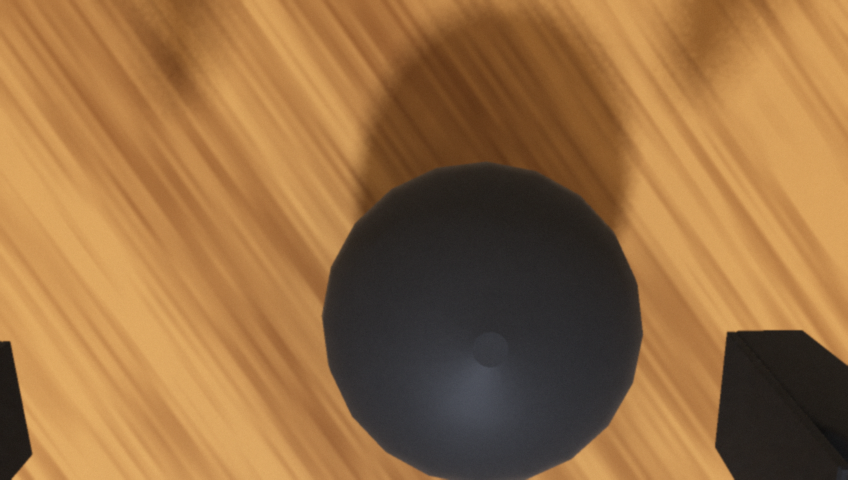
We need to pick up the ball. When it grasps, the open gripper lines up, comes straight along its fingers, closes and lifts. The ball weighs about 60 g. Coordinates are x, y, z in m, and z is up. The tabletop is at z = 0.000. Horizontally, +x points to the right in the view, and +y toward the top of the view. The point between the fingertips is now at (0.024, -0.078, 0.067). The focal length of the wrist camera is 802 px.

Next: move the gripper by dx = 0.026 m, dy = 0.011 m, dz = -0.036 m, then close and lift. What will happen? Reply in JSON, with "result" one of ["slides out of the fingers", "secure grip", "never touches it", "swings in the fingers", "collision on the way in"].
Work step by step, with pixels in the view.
Open fingertips: (266, 290) and (798, 282)
Their height above the table: 0.031 m
Way in: clear.
The fingers overlap it by 0.028 m from their tips.
Width at the pads: 0.057 m
Once gripped, the pads press on it about 5° from head-on.
Weight: about 60 g
Center of mass: (480, 320)
The pads can hold that.
Answer: {"result": "secure grip"}

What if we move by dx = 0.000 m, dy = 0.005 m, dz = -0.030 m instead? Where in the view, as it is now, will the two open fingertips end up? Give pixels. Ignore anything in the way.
(111, 329) and (659, 322)

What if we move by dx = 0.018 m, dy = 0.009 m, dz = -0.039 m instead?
(226, 297) and (744, 289)

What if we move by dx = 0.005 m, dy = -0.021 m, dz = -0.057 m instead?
(189, 428) and (647, 423)

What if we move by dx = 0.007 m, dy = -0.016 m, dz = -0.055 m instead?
(196, 408) and (659, 403)

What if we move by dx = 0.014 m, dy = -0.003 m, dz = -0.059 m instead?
(231, 345) and (687, 339)
